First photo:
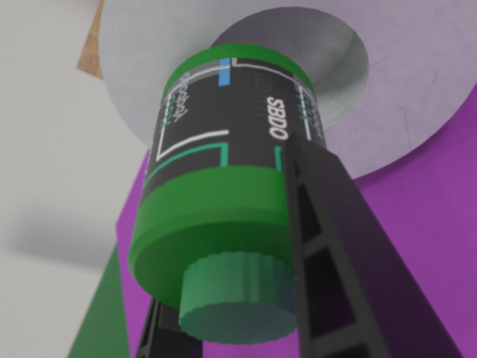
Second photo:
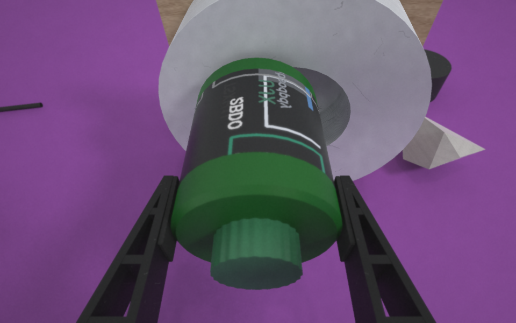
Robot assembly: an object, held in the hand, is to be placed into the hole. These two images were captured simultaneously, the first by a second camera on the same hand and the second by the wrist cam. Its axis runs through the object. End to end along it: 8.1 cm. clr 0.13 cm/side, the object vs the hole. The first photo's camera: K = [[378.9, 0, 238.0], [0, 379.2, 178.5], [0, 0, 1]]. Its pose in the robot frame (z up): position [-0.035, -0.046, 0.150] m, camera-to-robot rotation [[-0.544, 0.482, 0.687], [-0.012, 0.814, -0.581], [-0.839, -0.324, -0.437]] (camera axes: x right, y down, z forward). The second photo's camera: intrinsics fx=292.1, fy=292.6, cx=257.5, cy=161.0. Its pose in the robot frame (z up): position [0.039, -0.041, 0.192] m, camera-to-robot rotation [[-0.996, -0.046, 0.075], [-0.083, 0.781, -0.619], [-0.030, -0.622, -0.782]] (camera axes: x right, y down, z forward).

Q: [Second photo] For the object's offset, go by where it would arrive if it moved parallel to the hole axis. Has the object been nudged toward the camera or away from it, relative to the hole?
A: Toward it
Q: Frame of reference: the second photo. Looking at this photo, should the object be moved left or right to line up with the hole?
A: It should be moved right.
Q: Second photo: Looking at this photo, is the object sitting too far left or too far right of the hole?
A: It's sitting too far left.
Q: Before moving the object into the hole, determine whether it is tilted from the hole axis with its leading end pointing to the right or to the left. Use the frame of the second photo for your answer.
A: Left
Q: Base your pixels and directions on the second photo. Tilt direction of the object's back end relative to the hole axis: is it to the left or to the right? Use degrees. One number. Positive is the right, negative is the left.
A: +5
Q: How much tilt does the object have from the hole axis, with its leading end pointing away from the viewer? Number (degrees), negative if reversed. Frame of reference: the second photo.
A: +2
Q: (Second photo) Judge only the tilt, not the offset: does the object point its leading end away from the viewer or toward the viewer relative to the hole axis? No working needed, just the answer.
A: Away
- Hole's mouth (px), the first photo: (283, 85)
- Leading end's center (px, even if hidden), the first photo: (238, 110)
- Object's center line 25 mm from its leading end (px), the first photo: (238, 158)
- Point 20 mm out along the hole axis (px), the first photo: (286, 125)
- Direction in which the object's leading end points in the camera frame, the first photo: [0.00, -0.76, 0.65]
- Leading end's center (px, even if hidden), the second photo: (257, 109)
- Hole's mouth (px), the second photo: (290, 118)
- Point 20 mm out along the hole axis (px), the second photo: (289, 146)
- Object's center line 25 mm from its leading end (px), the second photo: (256, 145)
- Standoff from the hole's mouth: 3.9 mm
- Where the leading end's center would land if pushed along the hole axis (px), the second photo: (257, 104)
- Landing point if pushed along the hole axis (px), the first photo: (239, 103)
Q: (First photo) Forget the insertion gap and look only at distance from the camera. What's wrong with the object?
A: Too far from the camera.
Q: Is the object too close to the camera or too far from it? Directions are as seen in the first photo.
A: Too far
